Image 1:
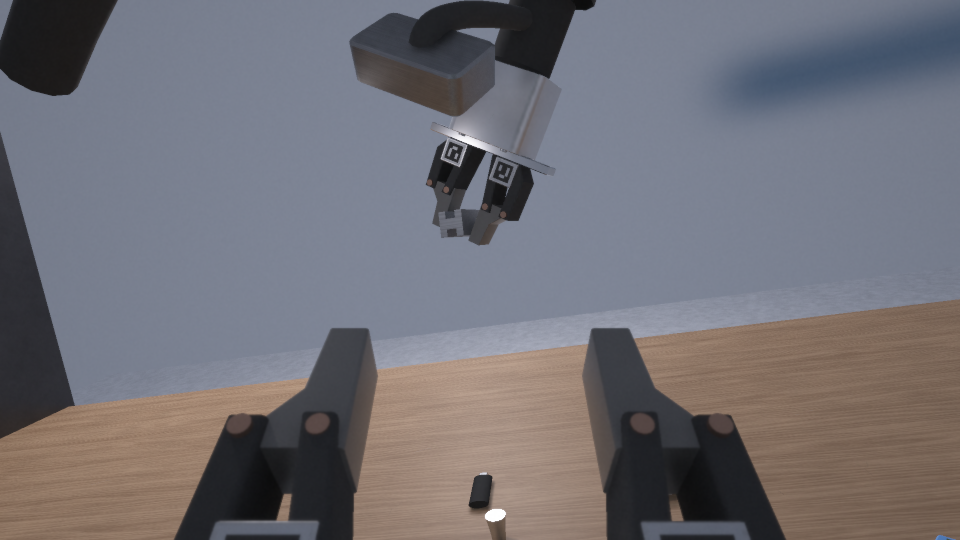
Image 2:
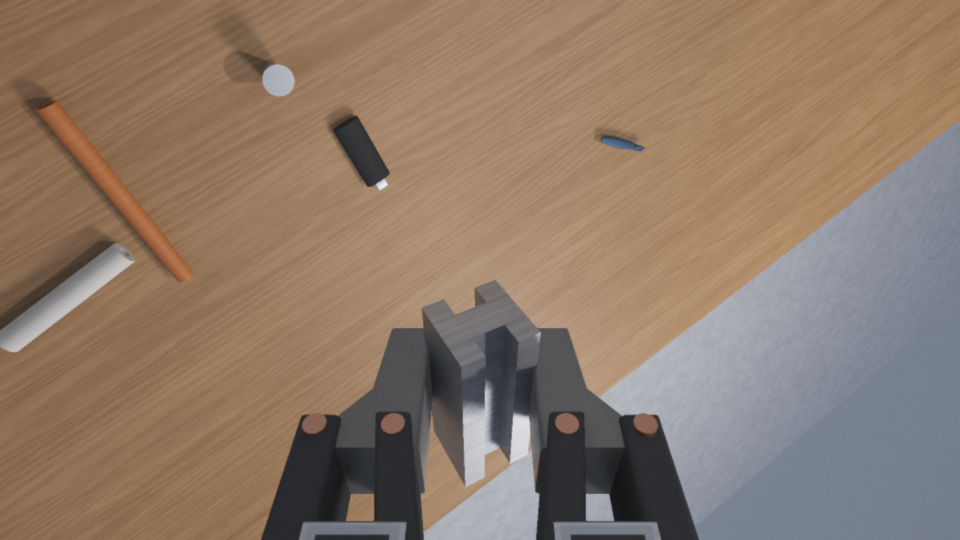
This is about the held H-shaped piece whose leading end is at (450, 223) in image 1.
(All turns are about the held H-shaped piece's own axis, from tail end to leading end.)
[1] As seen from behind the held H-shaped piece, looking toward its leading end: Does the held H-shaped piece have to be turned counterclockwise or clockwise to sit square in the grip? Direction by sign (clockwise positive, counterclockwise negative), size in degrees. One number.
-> -29
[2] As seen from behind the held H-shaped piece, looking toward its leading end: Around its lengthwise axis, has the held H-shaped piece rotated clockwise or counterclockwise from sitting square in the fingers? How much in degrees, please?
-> 29 deg clockwise
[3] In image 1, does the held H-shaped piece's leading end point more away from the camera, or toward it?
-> toward
